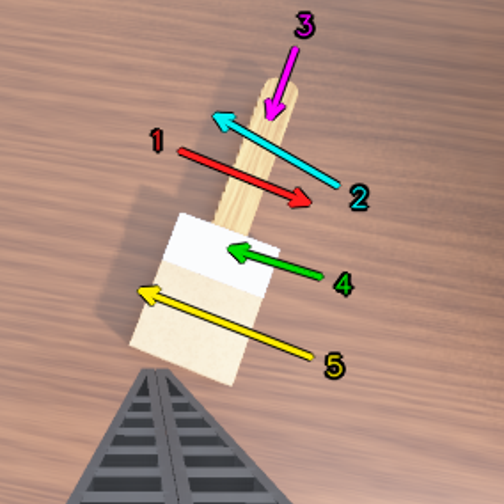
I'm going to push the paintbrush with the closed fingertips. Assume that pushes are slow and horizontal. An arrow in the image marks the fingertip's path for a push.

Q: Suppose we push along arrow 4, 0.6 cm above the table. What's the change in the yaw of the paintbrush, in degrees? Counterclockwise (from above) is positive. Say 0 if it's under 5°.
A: 0

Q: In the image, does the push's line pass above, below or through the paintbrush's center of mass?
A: Through it

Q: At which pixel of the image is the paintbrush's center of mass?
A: [222, 246]

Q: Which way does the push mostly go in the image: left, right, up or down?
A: left

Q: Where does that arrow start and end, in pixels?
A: From [320, 276] to [231, 249]
